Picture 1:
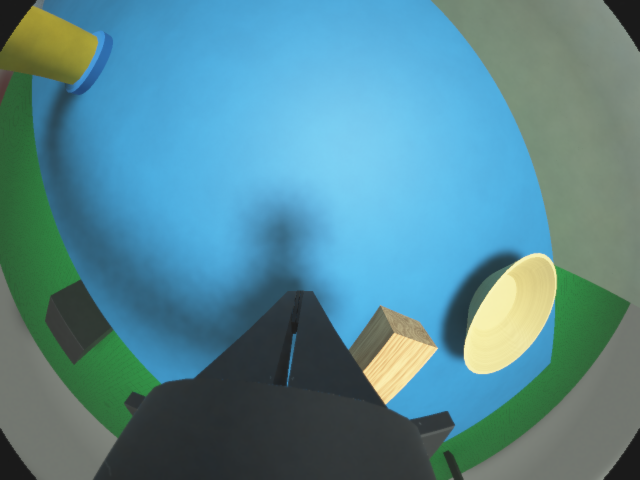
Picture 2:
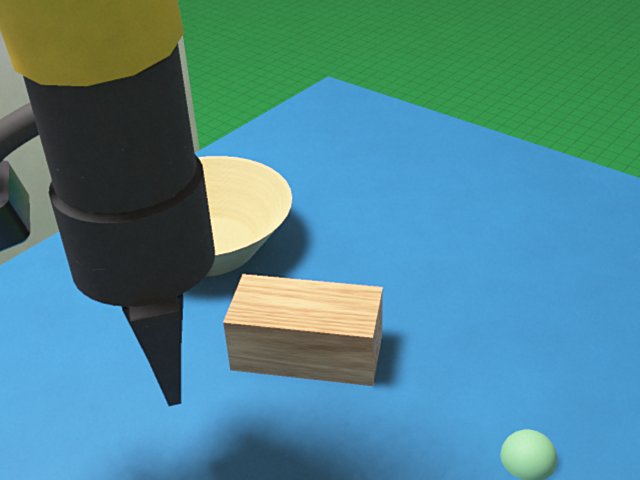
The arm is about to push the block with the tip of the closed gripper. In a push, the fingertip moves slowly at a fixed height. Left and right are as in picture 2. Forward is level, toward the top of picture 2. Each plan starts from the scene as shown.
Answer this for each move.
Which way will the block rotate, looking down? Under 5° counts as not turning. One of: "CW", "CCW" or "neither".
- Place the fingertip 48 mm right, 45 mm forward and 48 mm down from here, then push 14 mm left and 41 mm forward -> CW
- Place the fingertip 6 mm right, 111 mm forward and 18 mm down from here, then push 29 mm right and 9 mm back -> neither
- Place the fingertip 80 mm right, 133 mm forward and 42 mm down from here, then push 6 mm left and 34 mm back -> neither
